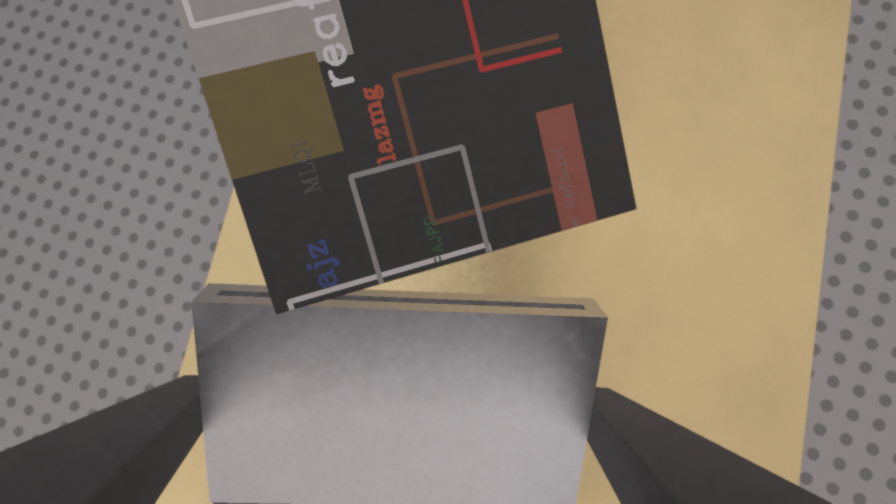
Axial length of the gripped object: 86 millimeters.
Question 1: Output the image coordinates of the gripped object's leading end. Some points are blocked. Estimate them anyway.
[463, 259]
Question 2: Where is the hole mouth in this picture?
[405, 300]
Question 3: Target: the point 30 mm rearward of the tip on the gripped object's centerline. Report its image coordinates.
[408, 45]
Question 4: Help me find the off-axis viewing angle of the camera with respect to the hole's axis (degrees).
66°
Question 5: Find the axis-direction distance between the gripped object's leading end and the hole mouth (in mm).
7.7 mm
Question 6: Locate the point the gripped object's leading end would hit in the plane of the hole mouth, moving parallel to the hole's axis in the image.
[459, 308]
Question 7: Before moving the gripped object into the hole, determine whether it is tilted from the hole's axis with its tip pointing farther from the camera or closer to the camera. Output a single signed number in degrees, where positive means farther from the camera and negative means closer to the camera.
-8
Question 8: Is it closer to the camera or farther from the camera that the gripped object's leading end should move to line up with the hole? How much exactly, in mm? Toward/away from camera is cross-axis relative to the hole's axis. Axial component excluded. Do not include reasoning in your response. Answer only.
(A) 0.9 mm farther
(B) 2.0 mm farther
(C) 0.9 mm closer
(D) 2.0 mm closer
B
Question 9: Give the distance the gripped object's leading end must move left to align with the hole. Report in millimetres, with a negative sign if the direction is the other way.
8.2
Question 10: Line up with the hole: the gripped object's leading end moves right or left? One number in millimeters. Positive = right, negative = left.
-8.2
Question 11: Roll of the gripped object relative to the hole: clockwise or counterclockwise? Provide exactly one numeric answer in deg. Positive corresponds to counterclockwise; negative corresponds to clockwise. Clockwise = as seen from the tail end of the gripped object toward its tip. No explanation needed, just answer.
8
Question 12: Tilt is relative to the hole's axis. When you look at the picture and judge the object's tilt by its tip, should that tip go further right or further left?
The tip should go further left.
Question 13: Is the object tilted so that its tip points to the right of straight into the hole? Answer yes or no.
yes
